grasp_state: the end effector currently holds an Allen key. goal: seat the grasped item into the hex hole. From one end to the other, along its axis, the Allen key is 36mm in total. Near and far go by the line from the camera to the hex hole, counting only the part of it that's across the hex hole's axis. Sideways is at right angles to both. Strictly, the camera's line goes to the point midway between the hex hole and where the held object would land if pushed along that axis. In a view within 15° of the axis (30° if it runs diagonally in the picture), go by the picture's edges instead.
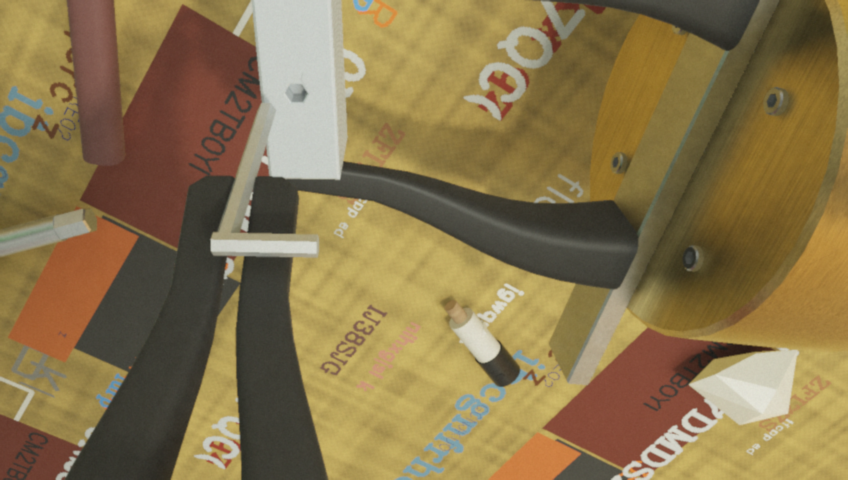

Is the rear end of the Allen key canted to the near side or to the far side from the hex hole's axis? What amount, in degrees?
far side, 4 degrees
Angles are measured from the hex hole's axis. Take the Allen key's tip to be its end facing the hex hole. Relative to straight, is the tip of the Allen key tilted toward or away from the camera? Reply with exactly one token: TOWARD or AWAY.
TOWARD
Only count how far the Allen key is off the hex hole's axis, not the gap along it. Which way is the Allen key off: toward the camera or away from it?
Away from the camera, 1.5 mm.
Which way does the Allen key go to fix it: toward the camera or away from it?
Toward the camera, 1.5 mm.
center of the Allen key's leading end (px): [267, 109]
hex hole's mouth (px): [296, 93]
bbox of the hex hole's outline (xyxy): [285, 84, 307, 103]
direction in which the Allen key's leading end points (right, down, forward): [0.02, -0.62, 0.78]
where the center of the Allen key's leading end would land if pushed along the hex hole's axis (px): [272, 94]
